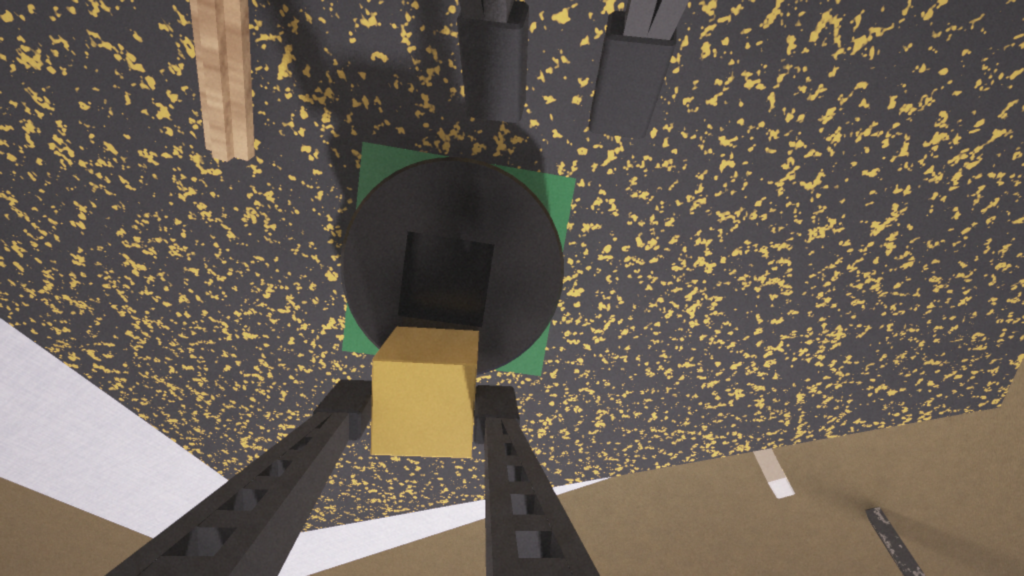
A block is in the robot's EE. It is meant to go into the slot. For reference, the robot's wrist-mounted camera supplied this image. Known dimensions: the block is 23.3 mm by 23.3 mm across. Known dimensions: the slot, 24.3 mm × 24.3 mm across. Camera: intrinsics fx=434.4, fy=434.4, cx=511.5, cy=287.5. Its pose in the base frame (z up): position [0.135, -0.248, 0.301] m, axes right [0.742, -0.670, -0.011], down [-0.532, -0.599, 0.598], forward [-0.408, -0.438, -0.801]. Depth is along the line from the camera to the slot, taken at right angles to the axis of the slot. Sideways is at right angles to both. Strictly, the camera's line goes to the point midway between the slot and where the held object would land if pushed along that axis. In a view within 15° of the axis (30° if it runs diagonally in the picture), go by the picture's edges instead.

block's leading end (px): [436, 367]
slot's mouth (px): [445, 280]
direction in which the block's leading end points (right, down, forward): [-0.06, -0.17, 0.98]
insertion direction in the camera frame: [-0.07, -0.17, 0.98]
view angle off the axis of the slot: 10°
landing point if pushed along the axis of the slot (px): [436, 366]
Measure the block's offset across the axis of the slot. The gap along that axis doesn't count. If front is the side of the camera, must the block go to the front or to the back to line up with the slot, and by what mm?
To the front, 25.1 mm.
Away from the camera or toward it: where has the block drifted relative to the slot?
Away from it
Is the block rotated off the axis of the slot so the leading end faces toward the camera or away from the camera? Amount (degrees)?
0°
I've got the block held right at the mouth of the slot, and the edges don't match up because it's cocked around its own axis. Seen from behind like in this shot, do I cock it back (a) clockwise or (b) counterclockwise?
a
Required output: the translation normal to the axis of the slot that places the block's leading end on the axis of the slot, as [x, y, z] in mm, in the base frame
[17.6, 14.7, -11.8]
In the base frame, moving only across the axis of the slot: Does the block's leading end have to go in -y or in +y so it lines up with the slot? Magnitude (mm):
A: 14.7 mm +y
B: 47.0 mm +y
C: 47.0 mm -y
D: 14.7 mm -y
A
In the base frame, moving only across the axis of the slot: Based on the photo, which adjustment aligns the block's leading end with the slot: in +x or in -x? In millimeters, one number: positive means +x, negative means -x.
17.6
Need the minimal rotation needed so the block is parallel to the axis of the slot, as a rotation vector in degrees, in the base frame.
[0, 0, 0]
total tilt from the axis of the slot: 0°
